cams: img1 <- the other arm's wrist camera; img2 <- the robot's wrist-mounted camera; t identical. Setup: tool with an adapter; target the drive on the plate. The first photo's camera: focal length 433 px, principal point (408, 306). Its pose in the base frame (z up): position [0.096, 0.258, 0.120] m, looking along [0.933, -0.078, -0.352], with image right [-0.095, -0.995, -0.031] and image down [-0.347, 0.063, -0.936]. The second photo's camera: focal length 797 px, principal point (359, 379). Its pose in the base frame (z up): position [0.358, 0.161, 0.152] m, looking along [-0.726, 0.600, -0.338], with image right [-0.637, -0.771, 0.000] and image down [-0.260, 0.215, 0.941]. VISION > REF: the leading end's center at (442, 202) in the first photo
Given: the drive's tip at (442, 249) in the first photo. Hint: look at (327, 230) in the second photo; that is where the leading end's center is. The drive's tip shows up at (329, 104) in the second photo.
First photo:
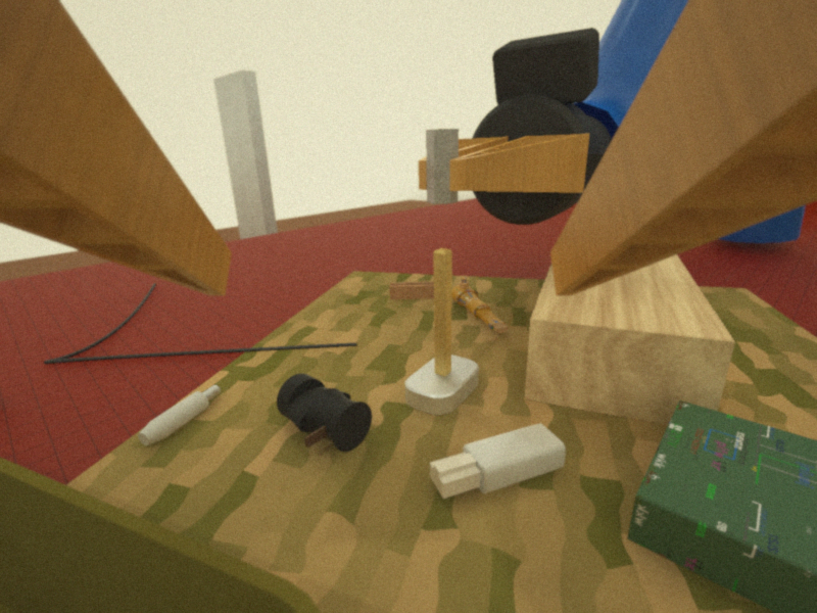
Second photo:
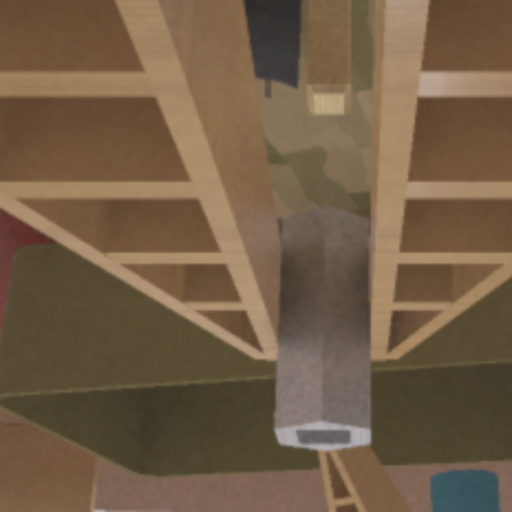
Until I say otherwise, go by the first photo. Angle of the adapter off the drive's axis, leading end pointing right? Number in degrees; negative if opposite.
0
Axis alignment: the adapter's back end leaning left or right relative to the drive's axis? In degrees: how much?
0 deg
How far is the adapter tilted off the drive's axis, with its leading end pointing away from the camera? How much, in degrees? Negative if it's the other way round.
0
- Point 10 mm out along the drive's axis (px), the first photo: (442, 227)
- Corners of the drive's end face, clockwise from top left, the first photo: (434, 250), (440, 248), (450, 249), (444, 251)
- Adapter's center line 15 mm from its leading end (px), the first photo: (442, 166)
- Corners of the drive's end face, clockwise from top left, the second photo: (310, 92), (346, 92), (347, 116), (312, 116)
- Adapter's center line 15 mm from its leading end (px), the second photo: (325, 330)
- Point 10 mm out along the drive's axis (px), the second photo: (328, 162)
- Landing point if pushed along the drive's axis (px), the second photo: (329, 104)
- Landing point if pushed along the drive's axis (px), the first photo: (442, 249)
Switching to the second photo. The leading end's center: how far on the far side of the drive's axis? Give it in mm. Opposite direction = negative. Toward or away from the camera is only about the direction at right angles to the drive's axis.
0.0
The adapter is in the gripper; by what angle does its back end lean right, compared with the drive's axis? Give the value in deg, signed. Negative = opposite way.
0
